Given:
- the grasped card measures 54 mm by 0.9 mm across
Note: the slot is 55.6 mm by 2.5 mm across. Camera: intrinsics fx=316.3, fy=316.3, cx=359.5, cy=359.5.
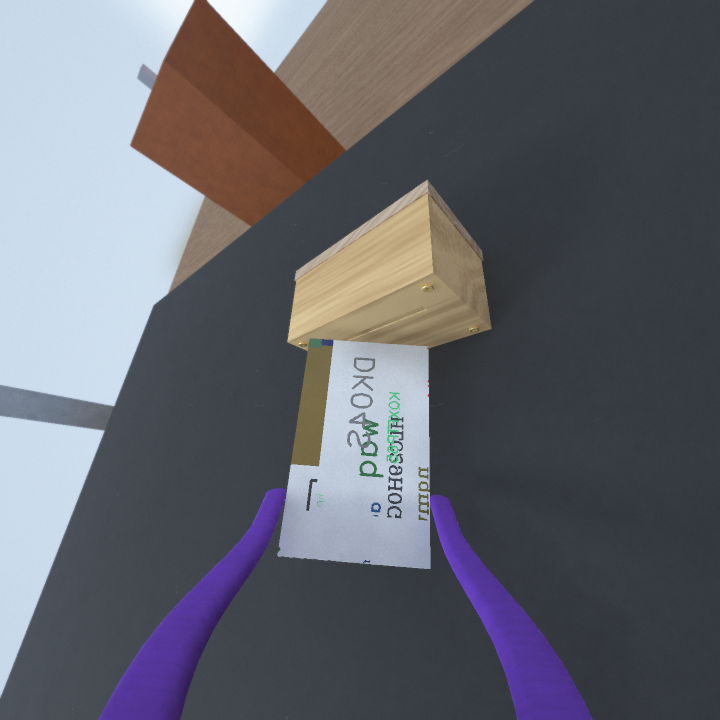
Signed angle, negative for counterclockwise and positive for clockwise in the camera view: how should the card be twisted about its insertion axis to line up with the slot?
-43°
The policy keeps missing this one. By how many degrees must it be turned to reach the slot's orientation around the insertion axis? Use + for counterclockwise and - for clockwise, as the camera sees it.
43°
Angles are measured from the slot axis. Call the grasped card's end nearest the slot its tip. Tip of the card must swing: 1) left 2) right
1
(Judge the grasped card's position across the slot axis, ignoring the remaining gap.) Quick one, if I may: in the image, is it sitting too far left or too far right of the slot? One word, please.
left
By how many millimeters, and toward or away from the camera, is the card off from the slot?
3.0 mm away from the camera.
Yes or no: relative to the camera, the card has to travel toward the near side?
Yes
